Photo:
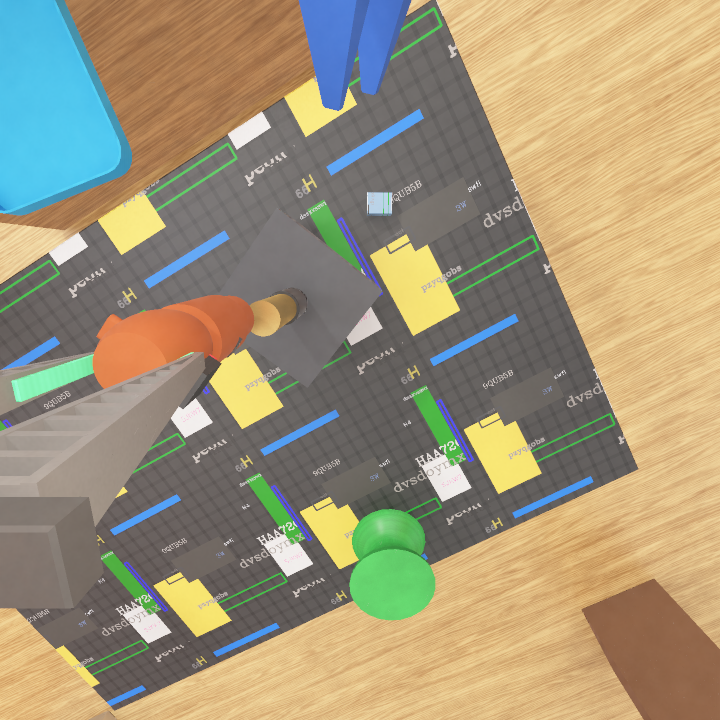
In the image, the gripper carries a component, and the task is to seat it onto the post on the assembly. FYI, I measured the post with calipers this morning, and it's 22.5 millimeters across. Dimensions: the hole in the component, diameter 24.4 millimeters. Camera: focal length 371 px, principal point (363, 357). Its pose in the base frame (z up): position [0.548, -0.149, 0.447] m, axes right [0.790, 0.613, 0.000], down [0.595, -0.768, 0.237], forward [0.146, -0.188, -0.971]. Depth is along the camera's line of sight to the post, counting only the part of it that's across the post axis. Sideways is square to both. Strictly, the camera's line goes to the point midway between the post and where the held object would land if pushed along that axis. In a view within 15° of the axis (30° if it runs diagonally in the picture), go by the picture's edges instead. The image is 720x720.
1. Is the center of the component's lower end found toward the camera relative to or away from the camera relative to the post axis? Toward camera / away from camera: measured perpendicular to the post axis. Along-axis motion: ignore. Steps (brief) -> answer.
Leading end at (231, 318), post at (262, 318)
Gap along the axis ≈ 10.9 mm
Pushed straight on, it lands at (237, 315)
Its miss has a component of 20.6 px away from the camera
Scale that way ≈ 1.55 px/mm
Offset = 20.6 / 1.55 = 13.3 mm
=> away
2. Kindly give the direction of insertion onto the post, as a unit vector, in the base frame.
[0.00, 0.00, -1.00]
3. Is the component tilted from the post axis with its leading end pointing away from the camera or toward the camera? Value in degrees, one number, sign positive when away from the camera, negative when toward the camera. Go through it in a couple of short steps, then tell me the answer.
If it were straight, the component would be seen about 21° from end-on
It's seen about 19° from end-on
Its tail end leans 21 - 19 = 2° toward the camera, so its leading end points away from the camera
=> 2
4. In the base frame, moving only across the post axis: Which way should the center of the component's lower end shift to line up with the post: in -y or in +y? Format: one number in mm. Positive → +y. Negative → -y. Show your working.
Move down in the image ≈ 7.9 mm, along [0.88, -0.48, 0.00]
Move away from the camera ≈ -13.3 mm, along [-0.48, -0.88, 0.00]
y: 7.9 × -0.48 + -13.3 × -0.88 = 7.9 mm
=> 7.9
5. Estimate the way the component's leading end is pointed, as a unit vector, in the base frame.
[-0.04, -0.01, -1.00]
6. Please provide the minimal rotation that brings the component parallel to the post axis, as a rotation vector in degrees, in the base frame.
[1, -2, 0]
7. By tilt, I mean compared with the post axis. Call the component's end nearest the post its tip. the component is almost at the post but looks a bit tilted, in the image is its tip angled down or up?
its tip is angled up.
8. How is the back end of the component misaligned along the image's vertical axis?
Tilted down
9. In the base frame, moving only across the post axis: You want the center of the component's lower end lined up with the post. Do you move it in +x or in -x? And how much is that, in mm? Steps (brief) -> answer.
Move down in the image ≈ 7.9 mm, along [0.88, -0.48, 0.00]
Move away from the camera ≈ -13.3 mm, along [-0.48, -0.88, 0.00]
x: 7.9 × 0.88 + -13.3 × -0.48 = 13.3 mm
=> +x, 13.3 mm
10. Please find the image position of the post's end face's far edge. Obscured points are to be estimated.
(246, 325)
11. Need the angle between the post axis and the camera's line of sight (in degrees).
17 deg
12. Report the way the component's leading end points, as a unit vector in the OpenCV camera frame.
[-0.04, -0.25, 0.97]
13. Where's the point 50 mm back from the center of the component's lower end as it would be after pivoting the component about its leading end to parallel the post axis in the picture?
(195, 332)
